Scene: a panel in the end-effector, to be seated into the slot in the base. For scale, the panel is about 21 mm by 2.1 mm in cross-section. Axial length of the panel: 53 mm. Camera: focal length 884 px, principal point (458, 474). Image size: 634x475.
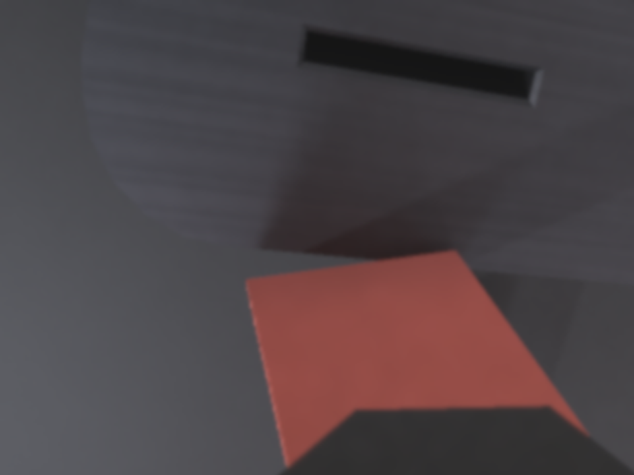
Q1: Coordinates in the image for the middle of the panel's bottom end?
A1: (353, 273)
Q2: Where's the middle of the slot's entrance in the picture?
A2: (425, 68)
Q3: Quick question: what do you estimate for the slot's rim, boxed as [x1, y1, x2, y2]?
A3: [303, 31, 537, 101]
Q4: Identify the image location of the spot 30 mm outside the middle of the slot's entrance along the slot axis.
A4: (543, 173)
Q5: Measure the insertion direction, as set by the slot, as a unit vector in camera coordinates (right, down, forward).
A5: [-0.28, -0.57, 0.77]
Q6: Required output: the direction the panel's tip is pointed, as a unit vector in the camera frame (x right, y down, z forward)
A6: [-0.28, -0.57, 0.77]
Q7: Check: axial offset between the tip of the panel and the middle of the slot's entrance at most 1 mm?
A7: yes
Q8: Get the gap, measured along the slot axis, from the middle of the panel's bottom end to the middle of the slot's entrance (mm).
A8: 0 mm
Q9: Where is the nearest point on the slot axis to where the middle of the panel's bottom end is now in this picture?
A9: (425, 68)
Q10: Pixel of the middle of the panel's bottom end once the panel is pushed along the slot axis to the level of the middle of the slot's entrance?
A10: (353, 273)
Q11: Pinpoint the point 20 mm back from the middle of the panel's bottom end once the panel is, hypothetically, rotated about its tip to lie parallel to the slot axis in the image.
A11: (399, 370)
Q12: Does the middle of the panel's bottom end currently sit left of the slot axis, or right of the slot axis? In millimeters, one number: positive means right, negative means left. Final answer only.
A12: -8
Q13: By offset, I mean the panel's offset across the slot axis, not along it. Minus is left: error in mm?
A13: -8 mm
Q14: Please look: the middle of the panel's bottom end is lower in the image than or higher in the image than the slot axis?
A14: lower
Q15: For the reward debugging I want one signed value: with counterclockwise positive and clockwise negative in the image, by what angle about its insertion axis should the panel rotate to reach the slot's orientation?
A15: -14°
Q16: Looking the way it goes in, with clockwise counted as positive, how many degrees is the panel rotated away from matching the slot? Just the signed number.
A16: -14
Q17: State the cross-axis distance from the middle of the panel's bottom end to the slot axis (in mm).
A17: 20 mm
